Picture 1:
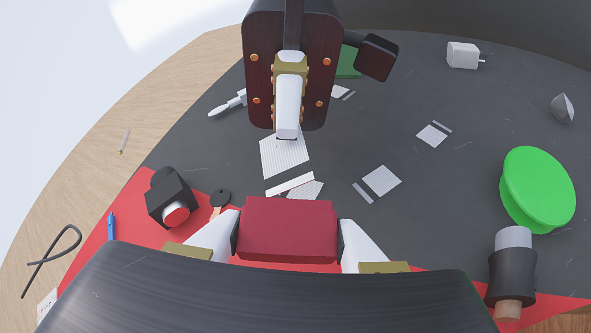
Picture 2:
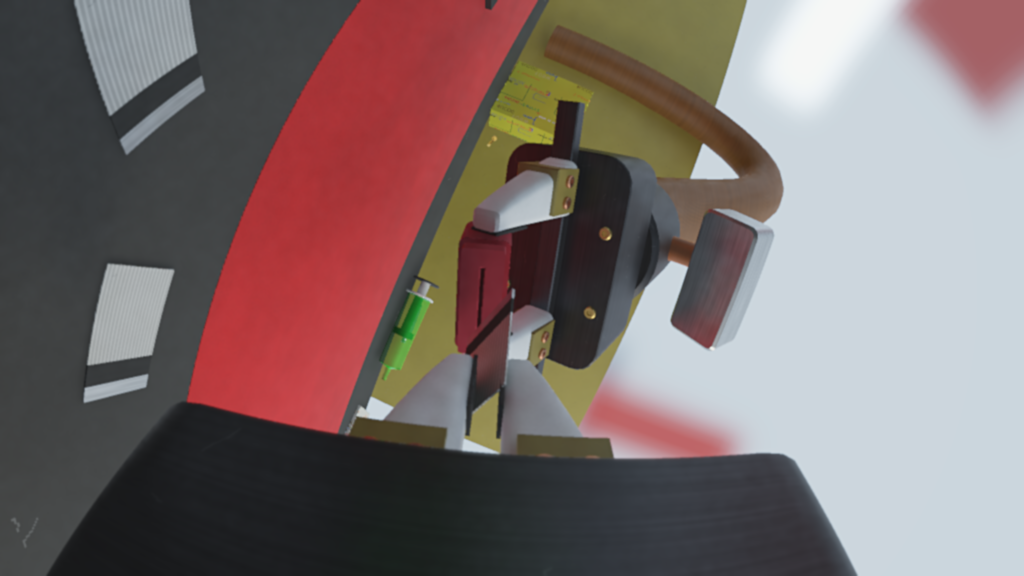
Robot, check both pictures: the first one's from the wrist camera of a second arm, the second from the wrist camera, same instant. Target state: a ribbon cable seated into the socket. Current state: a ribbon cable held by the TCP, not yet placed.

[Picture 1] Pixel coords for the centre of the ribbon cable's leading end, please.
x=289, y=189
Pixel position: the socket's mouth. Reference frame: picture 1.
x=289, y=205
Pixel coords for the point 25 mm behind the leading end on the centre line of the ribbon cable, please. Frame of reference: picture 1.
x=281, y=145
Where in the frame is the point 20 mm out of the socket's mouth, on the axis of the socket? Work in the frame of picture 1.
x=290, y=166
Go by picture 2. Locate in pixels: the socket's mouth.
x=479, y=305
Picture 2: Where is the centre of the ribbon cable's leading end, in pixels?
x=490, y=315
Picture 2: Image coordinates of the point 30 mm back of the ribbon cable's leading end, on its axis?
x=478, y=395
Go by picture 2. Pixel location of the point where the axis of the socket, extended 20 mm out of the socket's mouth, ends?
x=474, y=339
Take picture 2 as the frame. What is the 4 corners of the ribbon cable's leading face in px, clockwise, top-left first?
x=512, y=289, x=514, y=290, x=470, y=338, x=468, y=337
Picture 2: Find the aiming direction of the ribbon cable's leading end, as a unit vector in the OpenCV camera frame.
[0.06, -0.60, 0.80]
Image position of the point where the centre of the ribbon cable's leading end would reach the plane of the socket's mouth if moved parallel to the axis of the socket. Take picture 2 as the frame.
x=491, y=306
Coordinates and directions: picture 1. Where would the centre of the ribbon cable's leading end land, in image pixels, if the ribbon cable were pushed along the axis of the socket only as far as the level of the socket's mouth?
x=289, y=201
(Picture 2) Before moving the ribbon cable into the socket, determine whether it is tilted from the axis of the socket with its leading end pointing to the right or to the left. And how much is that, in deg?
Right, 1 degree
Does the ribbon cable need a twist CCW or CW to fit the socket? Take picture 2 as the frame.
It needs a 30° twist CCW.
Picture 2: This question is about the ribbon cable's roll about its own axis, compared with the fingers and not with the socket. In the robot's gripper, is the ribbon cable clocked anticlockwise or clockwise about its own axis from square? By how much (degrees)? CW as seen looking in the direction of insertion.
Clockwise, 30 degrees
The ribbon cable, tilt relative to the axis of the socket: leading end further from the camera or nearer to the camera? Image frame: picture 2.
Nearer
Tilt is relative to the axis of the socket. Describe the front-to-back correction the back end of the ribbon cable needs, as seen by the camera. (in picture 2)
Leaning toward the camera
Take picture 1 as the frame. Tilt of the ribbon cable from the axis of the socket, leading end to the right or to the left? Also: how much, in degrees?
Right, 12 degrees
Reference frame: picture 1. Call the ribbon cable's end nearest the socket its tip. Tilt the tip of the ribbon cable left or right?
Left
